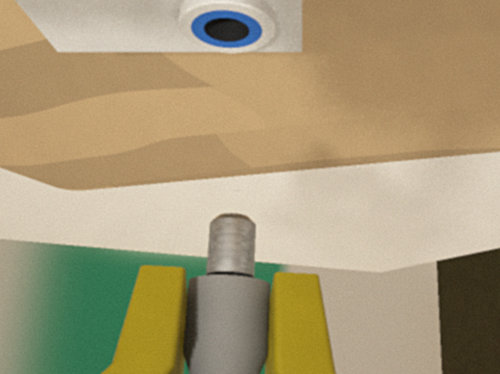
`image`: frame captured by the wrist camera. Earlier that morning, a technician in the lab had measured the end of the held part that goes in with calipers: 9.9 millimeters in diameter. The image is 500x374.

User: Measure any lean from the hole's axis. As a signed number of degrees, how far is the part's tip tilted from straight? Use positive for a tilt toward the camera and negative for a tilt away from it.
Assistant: -5°
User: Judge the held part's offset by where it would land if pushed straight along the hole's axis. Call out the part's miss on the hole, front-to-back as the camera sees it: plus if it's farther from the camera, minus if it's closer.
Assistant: +4 mm
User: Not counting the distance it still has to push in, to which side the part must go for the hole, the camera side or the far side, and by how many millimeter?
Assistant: To the camera side, 4 mm.
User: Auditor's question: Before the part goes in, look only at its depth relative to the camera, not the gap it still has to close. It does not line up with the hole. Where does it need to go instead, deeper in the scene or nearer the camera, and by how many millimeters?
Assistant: Nearer the camera, 4 mm
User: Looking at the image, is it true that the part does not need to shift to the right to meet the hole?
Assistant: Yes
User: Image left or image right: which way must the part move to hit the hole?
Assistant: Image left
